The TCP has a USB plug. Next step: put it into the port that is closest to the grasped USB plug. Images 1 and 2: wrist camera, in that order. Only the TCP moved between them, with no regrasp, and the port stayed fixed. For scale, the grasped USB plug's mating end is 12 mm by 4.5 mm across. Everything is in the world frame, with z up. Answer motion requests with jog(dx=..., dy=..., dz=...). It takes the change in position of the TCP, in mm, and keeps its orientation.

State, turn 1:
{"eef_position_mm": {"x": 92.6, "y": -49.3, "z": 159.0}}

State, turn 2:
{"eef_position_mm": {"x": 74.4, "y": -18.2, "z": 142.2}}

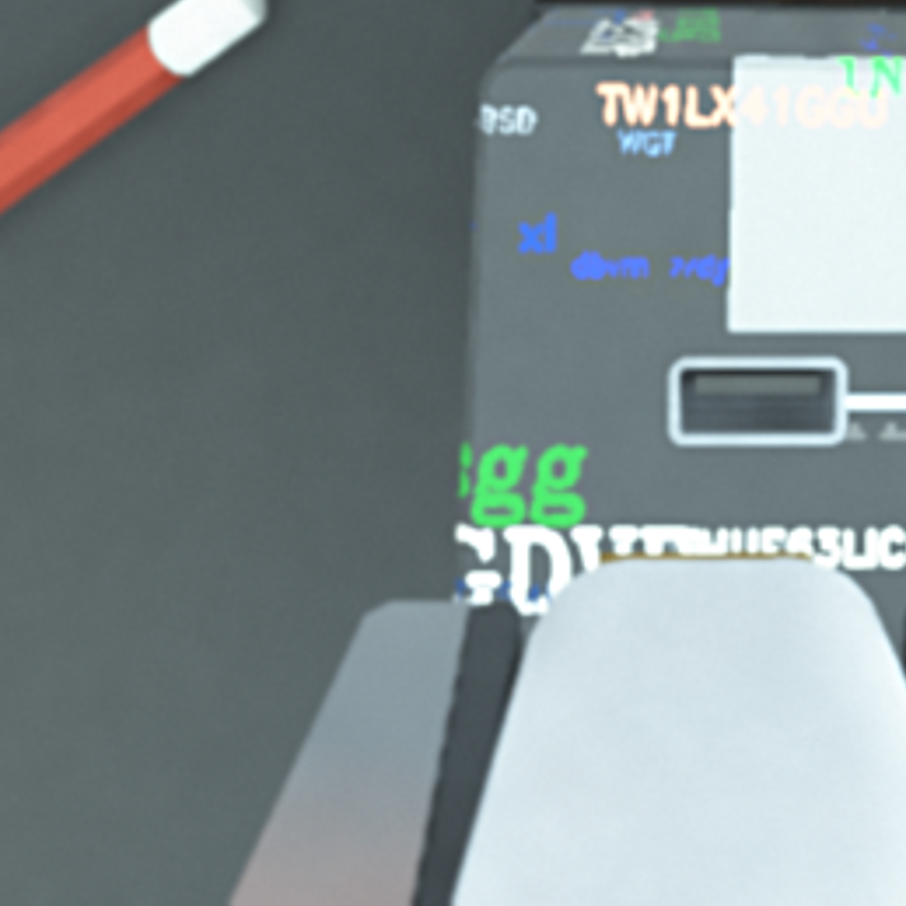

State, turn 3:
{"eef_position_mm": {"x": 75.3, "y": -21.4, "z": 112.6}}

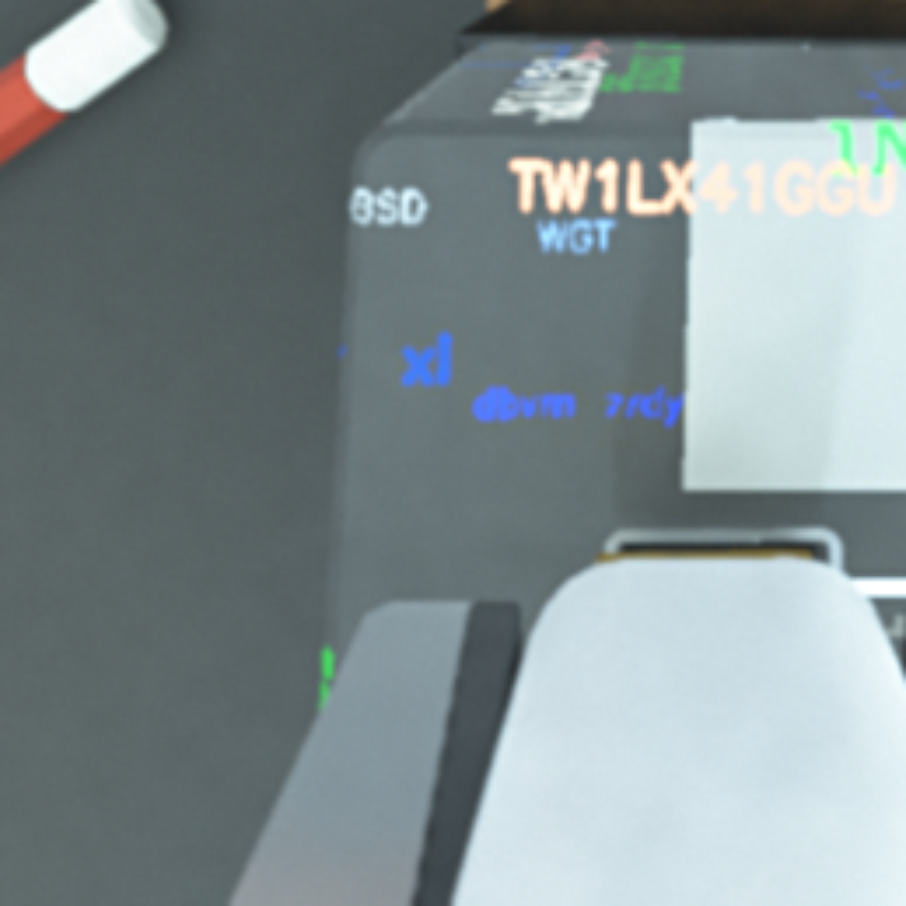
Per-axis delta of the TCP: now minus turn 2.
{"x": 0.9, "y": -3.2, "z": -29.6}
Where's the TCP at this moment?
{"x": 75.3, "y": -21.4, "z": 112.6}
